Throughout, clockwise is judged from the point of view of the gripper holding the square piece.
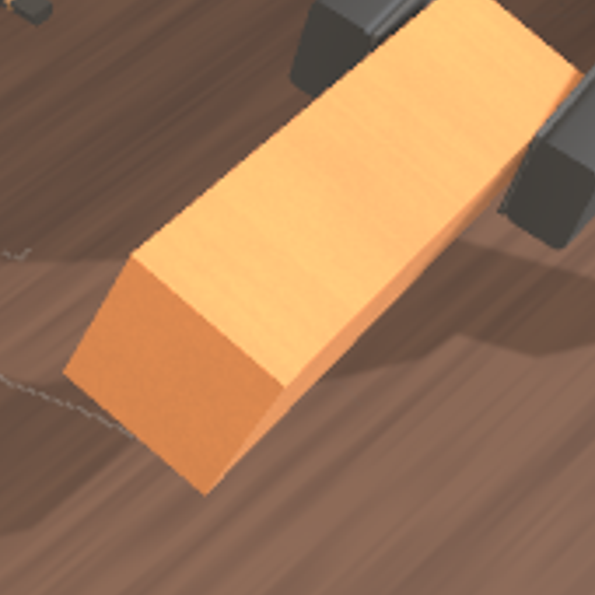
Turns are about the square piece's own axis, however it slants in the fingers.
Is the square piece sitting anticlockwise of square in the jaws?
Yes
